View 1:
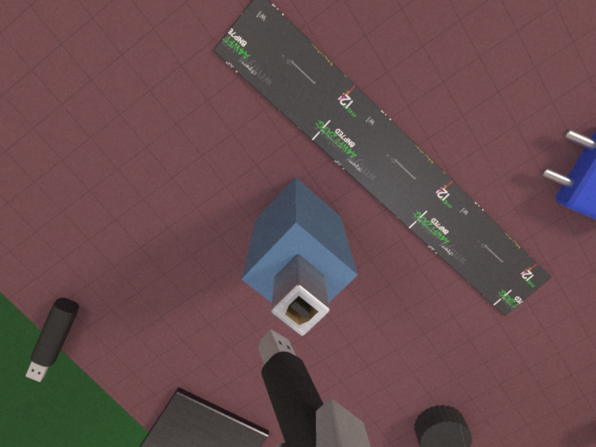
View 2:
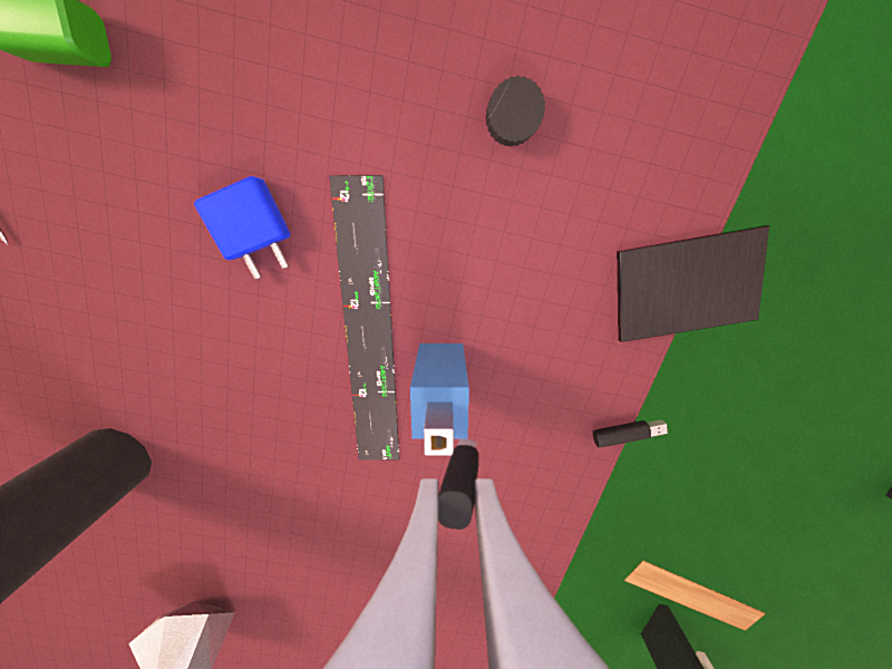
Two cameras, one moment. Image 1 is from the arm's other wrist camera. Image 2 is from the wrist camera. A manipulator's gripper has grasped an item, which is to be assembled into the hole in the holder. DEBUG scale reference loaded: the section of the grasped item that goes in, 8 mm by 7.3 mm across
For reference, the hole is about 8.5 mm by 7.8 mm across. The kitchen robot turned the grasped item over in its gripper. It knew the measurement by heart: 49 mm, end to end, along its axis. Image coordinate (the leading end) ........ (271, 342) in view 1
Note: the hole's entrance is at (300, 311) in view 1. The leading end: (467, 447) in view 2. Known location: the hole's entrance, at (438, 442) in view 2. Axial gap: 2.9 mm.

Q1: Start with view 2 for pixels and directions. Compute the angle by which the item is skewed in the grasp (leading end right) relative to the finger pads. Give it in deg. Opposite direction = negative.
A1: 8

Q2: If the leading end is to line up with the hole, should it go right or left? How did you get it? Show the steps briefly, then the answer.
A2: Leading end at (467, 447), hole at (438, 442)
Gap along the axis ≈ 2.9 mm
Pushed straight in, it lands at (467, 443)
Its miss has a component of 28.8 px right
Scale that way ≈ 2.24 px/mm
Offset = 28.8 / 2.24 = 12.9 mm
Answer: left

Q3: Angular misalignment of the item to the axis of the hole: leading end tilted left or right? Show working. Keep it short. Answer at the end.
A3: Leading end at (467, 447)
30 mm back along its center line: (460, 480)
If it were straight, that would be at (473, 501)
The difference has a component of 11.7 px left
At about 2.83 px/mm, that's 11.7 / 2.83 = 4.1 mm
Its tail end leans asin(4.1 / 30) = 8° that way, so its leading end points right
Answer: right

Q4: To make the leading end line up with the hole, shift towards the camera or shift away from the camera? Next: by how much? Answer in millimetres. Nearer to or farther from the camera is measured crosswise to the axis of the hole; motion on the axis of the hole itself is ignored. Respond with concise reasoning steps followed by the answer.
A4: View 2: leading end at (467, 447), hole at (438, 442)
View 1: leading end at (271, 342), hole at (300, 311)
Let g be the gap along the axis, d the offset away from view 2's camera, and s the offset to the right in view 2
s ≈ 12.8 mm
In view 2 it looks 1.7 mm out along the axis: 0.59 g + 0.8 d - 0.05 s = 1.7
In view 1 it looks 9.2 mm out along the axis: 0.51 g - 0.57 d + 0.64 s = 9.2
Solving: g = 2.9 mm, d = 0.8 mm
Answer: towards, 0.8 mm

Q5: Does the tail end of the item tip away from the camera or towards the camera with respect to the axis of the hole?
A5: towards

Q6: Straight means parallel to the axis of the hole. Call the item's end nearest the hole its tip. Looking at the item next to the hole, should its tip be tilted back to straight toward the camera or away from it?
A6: Its tip should be tilted back toward the camera.
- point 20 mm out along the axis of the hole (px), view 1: (301, 349)
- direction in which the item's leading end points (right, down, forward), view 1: [-0.31, -0.39, 0.87]
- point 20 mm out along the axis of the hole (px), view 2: (437, 474)
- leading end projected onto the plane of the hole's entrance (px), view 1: (272, 337)

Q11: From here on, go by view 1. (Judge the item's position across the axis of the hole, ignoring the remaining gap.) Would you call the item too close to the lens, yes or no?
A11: No

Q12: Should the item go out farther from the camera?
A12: No
